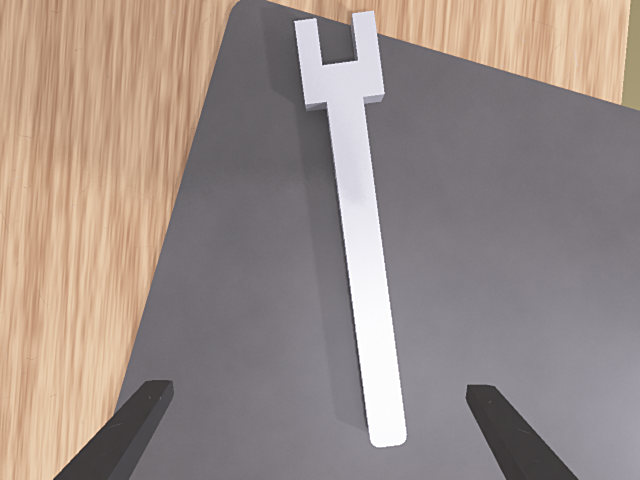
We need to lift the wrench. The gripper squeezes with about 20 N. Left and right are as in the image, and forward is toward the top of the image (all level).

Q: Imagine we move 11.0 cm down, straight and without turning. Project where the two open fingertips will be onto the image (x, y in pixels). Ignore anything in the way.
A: [252, 306] and [388, 307]

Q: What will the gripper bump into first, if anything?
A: Nothing

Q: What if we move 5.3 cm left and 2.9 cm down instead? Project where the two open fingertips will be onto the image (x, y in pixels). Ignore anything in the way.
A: [45, 352] and [270, 355]

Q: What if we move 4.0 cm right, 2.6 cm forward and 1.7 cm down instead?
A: [329, 276] and [578, 279]

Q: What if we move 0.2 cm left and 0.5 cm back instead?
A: [166, 408] and [459, 412]

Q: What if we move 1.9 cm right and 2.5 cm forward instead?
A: [247, 289] and [541, 292]

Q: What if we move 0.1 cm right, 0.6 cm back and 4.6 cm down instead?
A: [224, 355] and [423, 357]

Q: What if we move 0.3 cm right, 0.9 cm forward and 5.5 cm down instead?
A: [234, 309] and [420, 311]

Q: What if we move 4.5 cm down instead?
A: [220, 338] and [419, 341]
